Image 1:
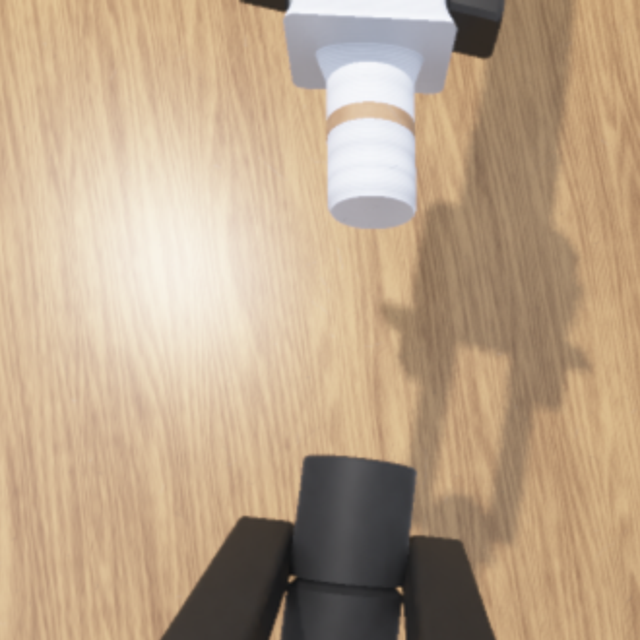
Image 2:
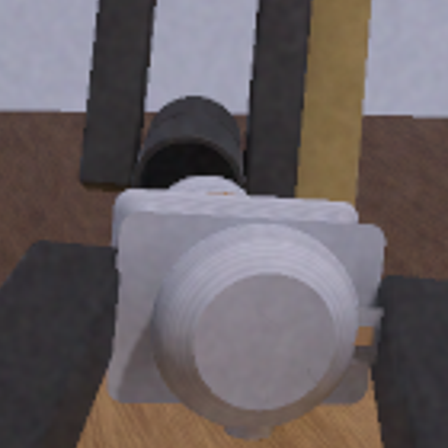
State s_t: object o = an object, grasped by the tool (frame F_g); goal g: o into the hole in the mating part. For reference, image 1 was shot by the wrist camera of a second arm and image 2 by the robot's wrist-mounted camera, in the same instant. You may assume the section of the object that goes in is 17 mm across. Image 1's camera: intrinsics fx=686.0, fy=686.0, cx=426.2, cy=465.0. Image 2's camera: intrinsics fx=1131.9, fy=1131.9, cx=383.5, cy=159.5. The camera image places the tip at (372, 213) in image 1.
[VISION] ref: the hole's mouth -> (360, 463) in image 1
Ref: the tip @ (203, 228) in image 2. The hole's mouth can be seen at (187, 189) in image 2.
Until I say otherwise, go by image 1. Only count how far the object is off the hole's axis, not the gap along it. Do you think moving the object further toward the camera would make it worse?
Yes
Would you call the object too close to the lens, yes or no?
Yes
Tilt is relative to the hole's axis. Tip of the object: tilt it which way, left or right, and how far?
8° to the left
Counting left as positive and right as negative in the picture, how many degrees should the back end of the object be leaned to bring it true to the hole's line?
-8°
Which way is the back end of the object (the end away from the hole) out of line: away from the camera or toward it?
Toward it
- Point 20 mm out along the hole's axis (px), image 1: (372, 364)
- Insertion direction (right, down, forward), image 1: [-0.11, 0.99, -0.11]
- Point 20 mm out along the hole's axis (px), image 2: (184, 216)
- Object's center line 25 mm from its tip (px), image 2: (226, 270)
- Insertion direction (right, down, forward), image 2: [-0.13, -0.22, 0.97]
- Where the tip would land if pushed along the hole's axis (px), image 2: (208, 161)
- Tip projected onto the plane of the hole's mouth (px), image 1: (342, 458)
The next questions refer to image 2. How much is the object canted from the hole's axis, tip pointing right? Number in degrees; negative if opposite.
-8
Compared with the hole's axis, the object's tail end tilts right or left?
Right
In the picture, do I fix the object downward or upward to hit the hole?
Fix it downward in the picture.
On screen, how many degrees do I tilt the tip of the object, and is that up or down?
2°, up
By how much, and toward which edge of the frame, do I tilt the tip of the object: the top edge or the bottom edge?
2° toward the top edge
